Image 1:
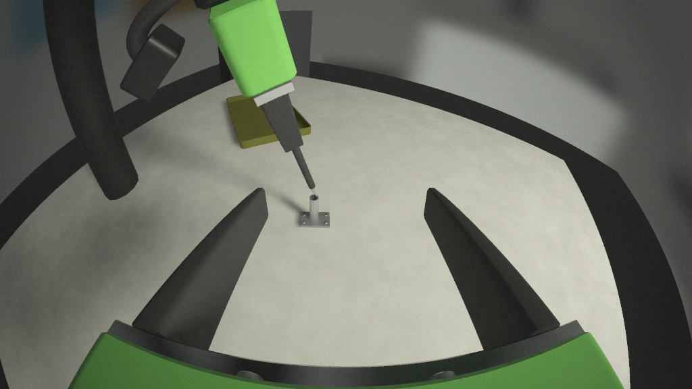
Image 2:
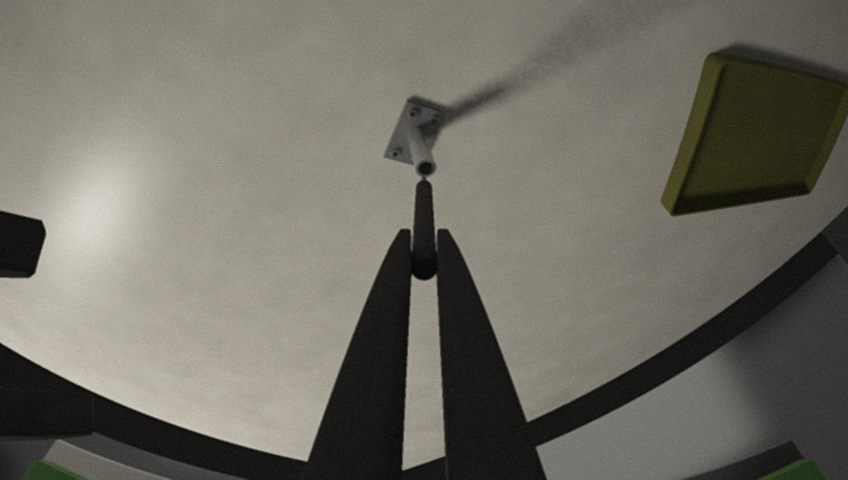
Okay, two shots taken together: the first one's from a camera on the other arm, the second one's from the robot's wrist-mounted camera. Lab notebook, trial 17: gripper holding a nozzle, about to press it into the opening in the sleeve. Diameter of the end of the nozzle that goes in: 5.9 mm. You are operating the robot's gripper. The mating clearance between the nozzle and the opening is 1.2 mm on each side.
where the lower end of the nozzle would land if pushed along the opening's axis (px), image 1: (316, 197)
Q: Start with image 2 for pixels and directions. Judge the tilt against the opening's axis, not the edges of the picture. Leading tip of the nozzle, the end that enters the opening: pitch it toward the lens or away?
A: Toward the lens
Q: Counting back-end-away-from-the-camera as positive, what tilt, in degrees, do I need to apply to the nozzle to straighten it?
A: 20 degrees
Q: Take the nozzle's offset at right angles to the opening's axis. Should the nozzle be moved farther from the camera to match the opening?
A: No
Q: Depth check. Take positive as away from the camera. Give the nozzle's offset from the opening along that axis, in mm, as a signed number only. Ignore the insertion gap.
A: +2
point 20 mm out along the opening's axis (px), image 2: (432, 191)
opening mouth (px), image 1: (314, 197)
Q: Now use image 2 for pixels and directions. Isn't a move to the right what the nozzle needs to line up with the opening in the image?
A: Yes
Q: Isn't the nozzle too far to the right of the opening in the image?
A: No
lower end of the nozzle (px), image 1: (316, 196)
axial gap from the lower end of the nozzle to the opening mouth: 2 mm
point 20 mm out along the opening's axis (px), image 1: (314, 184)
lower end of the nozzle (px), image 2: (424, 174)
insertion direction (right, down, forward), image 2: [-0.15, -0.68, 0.72]
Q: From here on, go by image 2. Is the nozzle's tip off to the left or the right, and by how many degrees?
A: The right, 4°
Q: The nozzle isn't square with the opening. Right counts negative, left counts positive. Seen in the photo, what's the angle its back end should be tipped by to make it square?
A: -4°
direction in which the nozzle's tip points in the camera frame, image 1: [0.13, 0.52, 0.84]
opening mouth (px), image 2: (425, 168)
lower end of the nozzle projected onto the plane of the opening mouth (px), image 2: (423, 173)
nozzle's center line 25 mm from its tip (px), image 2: (424, 189)
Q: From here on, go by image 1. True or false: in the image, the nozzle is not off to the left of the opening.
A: True
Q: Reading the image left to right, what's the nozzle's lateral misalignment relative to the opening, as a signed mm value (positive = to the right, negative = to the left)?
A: +3 mm
